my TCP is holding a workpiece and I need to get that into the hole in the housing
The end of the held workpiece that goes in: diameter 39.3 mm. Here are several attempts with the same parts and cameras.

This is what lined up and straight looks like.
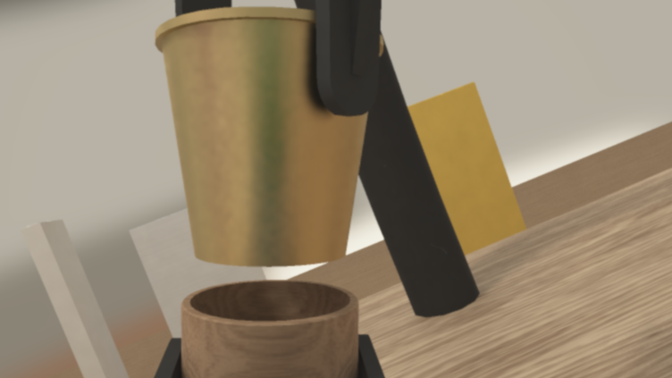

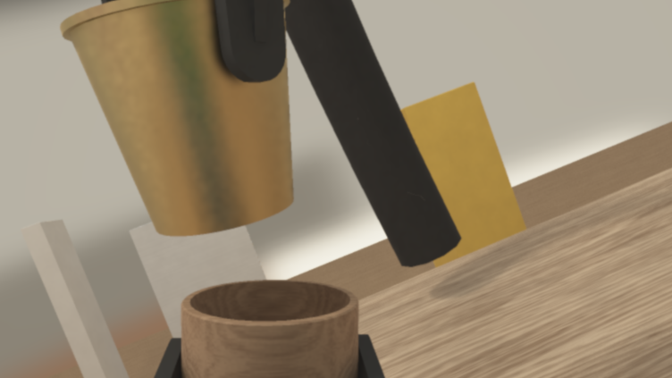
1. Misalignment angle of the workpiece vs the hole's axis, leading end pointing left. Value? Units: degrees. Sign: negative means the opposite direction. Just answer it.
-12
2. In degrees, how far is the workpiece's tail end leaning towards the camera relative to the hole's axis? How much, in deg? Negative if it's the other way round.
9
